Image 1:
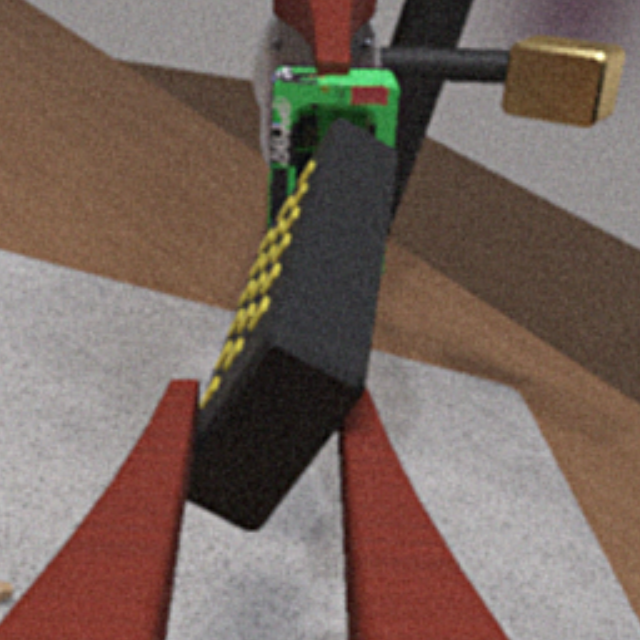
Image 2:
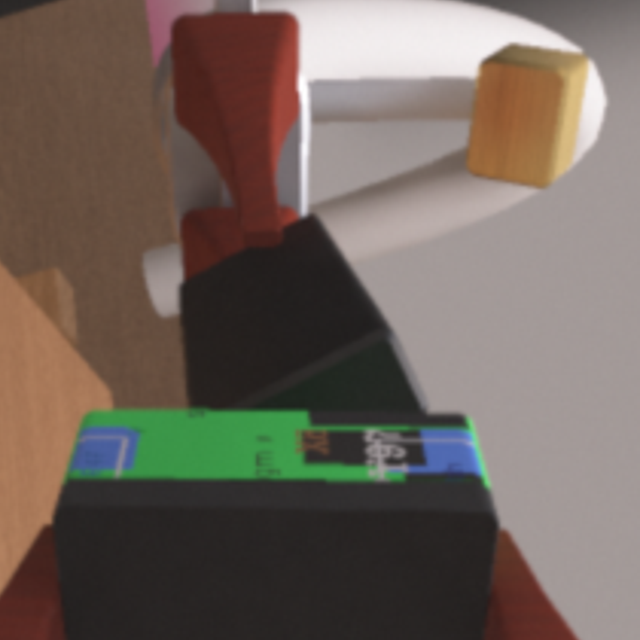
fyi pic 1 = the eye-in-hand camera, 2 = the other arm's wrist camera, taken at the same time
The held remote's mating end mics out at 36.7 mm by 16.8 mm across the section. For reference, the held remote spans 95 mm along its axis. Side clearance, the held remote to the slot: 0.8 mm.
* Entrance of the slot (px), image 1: (330, 185)
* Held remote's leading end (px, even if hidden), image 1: (328, 198)
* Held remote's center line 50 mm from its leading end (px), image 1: (300, 301)
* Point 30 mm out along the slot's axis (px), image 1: (334, 222)
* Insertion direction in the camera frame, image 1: [0.04, -0.48, 0.88]
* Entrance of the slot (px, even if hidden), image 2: (274, 512)
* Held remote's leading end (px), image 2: (310, 423)
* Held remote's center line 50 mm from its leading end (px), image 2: (279, 334)
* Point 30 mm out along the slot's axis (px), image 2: (275, 411)
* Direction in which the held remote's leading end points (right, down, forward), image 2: [0.07, 0.45, -0.89]
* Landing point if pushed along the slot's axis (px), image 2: (314, 522)
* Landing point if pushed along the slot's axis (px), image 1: (325, 164)
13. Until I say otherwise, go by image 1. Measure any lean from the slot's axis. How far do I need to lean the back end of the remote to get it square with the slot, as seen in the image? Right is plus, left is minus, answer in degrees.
8°
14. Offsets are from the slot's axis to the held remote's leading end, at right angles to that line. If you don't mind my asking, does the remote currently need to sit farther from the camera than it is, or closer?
farther
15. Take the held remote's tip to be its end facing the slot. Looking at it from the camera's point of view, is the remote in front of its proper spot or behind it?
front
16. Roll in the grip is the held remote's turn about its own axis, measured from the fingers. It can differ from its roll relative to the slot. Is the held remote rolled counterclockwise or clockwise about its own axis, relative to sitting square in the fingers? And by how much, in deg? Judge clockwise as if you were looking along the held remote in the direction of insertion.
Clockwise, 26°
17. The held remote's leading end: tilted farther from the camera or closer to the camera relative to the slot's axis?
Closer
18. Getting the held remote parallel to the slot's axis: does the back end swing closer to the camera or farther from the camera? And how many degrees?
Closer, 5°
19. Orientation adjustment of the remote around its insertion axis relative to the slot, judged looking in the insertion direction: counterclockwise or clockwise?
counterclockwise
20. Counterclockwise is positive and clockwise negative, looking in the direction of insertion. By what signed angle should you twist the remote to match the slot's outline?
+27°
